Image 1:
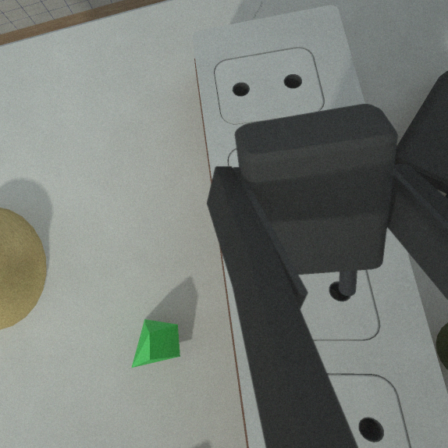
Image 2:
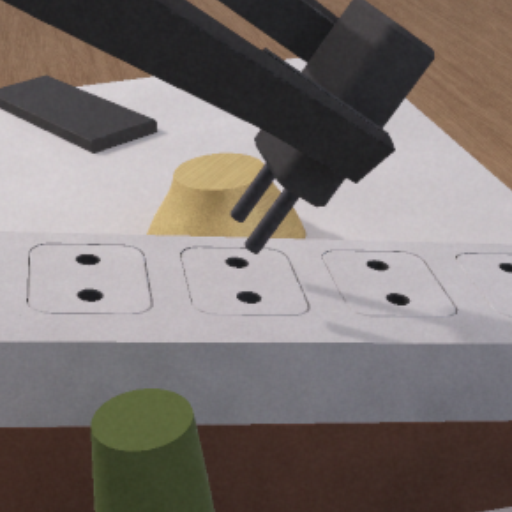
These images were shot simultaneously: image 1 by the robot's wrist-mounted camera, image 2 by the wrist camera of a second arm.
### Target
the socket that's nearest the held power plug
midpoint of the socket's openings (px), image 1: (307, 292)
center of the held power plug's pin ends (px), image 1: (312, 293)
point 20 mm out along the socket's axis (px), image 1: (317, 286)
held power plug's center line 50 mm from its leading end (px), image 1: (310, 175)
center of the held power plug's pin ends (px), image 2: (242, 233)
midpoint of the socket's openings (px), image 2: (242, 279)
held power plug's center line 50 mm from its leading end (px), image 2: (359, 73)
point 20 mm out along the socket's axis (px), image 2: (251, 209)
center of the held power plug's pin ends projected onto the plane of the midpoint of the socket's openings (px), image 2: (237, 278)
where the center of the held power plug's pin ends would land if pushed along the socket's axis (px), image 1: (306, 296)
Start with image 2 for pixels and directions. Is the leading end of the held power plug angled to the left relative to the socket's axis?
yes
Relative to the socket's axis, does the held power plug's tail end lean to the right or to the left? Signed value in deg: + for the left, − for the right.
-28
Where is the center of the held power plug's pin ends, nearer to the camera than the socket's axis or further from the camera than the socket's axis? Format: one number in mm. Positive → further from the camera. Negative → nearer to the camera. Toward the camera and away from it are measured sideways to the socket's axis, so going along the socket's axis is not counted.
0
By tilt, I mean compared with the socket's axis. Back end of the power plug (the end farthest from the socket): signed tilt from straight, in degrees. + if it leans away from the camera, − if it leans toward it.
9°
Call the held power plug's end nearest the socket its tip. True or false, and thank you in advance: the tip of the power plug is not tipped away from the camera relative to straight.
True
